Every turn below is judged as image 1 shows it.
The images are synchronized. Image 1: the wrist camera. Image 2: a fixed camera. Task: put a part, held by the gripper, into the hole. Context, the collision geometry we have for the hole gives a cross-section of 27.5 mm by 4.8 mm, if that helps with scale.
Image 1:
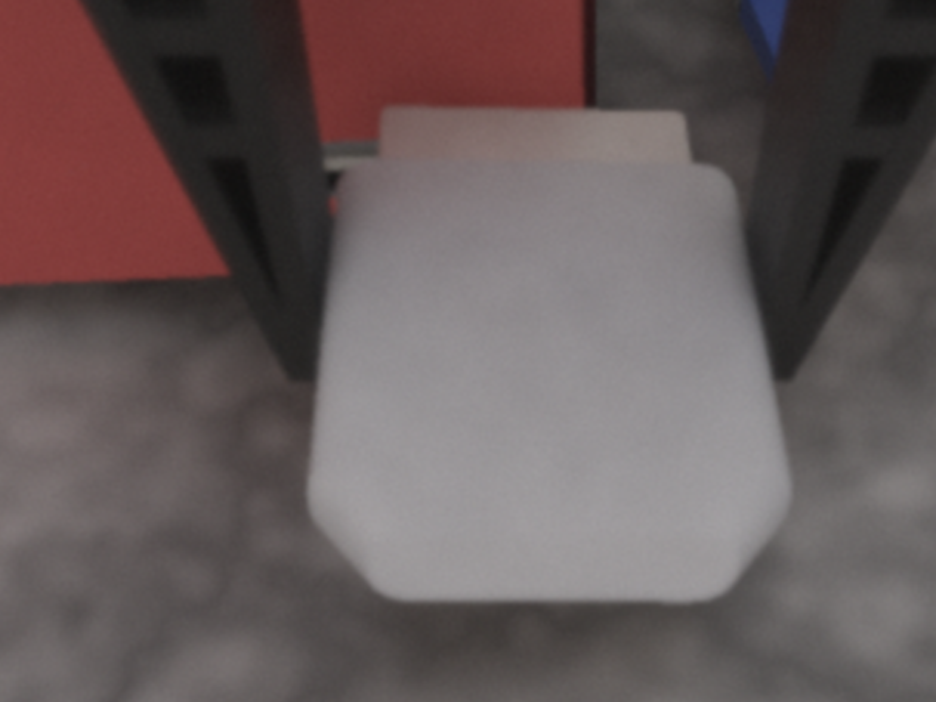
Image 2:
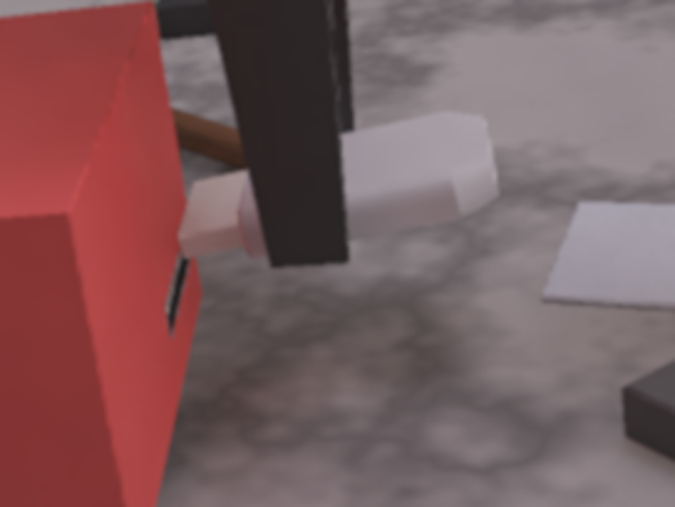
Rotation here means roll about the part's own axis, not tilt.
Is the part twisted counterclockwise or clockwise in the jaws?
clockwise

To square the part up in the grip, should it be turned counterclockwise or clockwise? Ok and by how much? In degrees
counterclockwise, 2.0°
